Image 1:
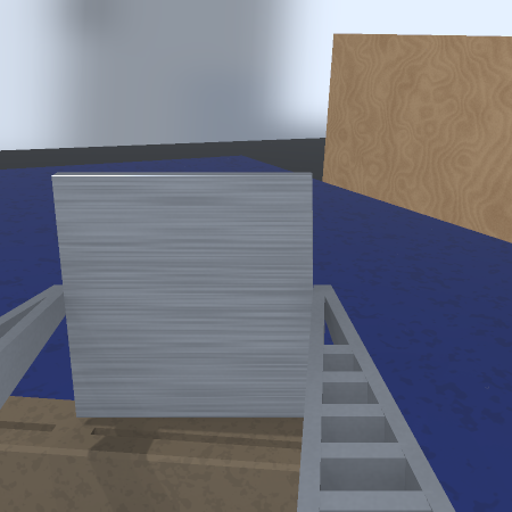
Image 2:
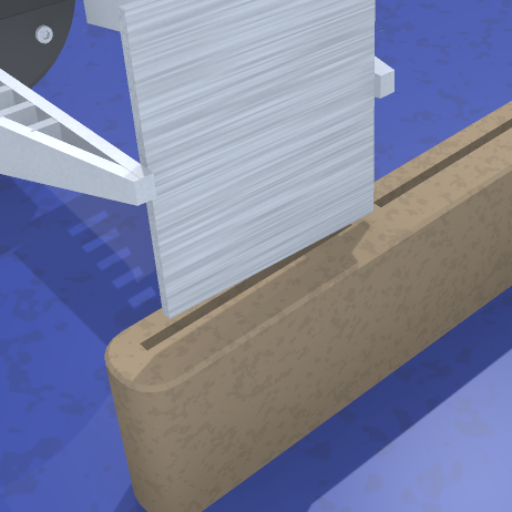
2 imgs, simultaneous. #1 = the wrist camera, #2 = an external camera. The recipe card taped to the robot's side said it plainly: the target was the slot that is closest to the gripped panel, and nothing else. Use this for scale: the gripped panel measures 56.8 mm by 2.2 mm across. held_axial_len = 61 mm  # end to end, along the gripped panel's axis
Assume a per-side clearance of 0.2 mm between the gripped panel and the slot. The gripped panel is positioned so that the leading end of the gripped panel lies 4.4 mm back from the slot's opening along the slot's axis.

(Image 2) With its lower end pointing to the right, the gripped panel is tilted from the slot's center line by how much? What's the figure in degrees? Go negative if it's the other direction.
+1

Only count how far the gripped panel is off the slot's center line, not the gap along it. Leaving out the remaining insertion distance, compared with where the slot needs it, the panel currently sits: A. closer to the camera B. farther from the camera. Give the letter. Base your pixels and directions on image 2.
B

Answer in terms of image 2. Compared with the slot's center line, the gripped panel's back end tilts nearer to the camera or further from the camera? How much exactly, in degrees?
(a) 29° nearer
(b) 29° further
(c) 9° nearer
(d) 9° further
d

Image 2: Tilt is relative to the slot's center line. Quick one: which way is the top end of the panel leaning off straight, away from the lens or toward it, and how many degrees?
Away from the lens, 9°

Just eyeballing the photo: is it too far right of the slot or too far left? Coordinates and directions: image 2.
It's too far right.

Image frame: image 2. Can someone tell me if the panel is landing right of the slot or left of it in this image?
It's landing right of it.

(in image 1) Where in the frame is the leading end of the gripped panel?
[196, 414]

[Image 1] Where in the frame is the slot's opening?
[212, 439]

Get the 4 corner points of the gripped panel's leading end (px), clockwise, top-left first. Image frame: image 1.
[81, 411], [312, 411], [312, 417], [77, 417]

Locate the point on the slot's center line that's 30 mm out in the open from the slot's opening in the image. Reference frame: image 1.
[220, 317]

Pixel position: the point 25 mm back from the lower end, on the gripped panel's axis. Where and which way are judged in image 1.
[191, 321]

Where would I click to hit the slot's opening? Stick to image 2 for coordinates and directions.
[252, 280]

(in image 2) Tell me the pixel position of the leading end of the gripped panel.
[275, 260]

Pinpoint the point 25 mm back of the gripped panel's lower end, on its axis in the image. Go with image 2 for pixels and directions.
[268, 152]

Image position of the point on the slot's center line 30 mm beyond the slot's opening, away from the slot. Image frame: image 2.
[246, 164]

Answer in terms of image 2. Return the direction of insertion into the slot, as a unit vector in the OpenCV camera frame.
[0.02, 0.71, 0.70]

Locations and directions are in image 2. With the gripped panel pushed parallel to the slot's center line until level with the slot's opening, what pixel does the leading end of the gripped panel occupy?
[276, 275]

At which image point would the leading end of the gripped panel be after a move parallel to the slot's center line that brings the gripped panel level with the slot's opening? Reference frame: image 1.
[195, 431]
